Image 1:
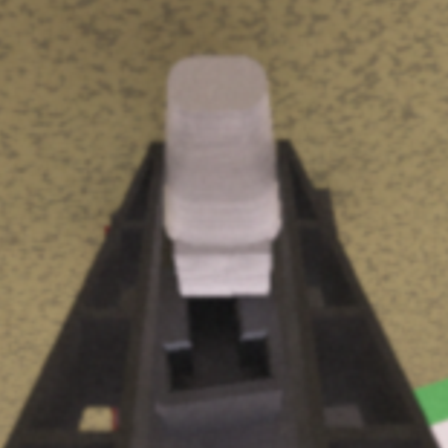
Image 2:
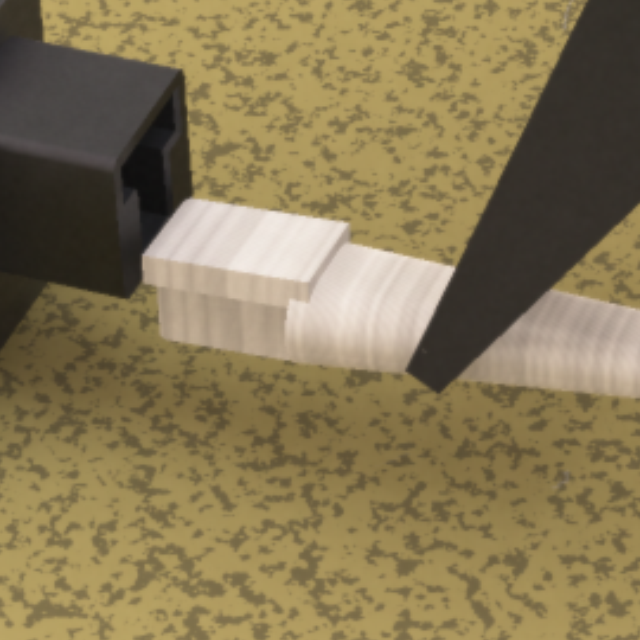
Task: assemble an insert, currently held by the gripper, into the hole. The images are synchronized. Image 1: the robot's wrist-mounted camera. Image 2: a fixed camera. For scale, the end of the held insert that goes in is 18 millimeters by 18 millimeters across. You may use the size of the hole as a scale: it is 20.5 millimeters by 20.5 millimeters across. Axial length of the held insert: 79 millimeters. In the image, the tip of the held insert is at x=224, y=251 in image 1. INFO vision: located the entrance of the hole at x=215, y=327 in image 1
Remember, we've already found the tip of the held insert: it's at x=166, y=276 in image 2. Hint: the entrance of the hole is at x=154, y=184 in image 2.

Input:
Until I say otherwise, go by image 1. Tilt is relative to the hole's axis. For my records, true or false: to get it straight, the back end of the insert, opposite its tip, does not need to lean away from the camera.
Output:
False
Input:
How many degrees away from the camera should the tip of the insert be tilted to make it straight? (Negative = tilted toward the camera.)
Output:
-2°
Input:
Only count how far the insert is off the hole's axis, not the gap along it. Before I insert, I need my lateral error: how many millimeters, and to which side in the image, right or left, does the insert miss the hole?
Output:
2.0 mm, right
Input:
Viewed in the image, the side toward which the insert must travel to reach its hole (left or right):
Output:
Left
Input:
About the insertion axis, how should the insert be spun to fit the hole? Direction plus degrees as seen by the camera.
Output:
CCW 7°
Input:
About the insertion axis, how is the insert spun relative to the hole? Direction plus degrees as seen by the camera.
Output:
CW 7°
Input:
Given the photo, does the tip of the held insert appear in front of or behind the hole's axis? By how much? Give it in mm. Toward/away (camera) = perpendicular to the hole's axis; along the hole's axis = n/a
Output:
14.7 mm behind
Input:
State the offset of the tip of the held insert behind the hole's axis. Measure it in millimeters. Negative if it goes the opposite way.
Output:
14.7
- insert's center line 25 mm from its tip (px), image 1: x=222, y=210
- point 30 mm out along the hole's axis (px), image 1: x=214, y=278
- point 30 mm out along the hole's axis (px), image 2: x=338, y=222
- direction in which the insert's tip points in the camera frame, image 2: [-0.94, -0.15, 0.30]
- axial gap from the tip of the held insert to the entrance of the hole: 2.6 mm
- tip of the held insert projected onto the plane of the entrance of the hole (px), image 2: x=150, y=272
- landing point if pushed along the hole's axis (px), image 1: x=224, y=255
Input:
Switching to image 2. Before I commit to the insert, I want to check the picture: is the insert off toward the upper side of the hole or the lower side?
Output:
It's off toward the lower side in the picture.
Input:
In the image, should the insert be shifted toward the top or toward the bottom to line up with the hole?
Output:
Toward the top
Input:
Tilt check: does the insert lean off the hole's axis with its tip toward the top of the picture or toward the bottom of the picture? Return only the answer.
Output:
down
